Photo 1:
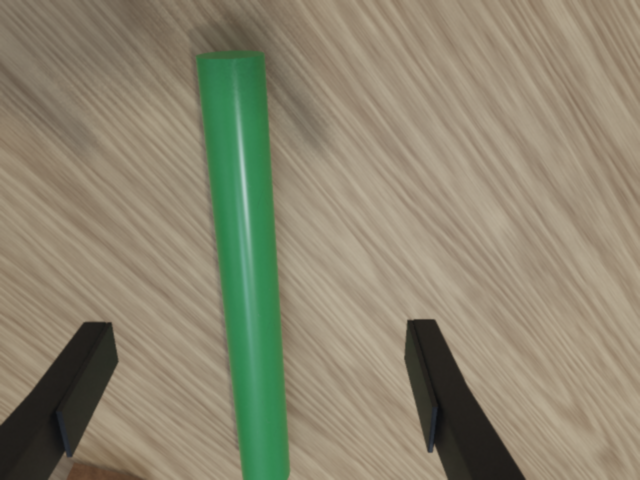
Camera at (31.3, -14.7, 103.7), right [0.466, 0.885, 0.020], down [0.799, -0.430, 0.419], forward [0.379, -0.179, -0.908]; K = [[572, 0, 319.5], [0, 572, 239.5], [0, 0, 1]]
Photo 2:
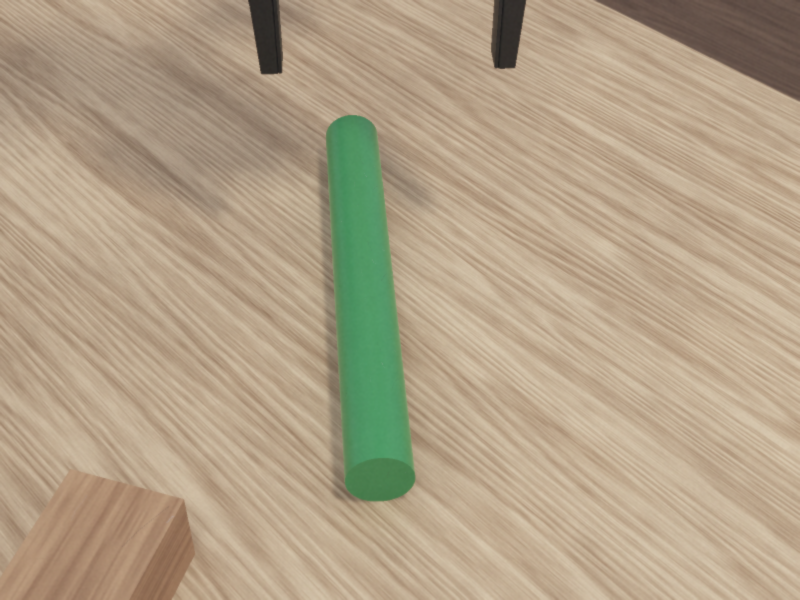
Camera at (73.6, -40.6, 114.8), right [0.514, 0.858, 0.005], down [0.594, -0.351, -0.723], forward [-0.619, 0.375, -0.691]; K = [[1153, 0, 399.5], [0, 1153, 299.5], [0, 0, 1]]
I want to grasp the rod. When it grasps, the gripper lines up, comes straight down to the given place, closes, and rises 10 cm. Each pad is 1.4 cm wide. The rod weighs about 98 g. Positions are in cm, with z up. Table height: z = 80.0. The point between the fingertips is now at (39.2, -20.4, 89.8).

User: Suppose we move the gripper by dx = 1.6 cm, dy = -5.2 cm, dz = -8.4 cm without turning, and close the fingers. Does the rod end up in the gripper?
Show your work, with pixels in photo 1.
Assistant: Open fingertips: (97, 304) and (284, 303)
Their height above the table: 1.4 cm
Way in: clear.
The fingers overlap it by 1.2 cm from their tips.
Width at the pads: 2.4 cm
Once gripped, the pads press on it about 5° from head-on.
Weight: about 98 g
Center of mass: (251, 298), 0.2 cm horizontally from the middle of where it's gripped
The pads can hold that.
Answer: Yes
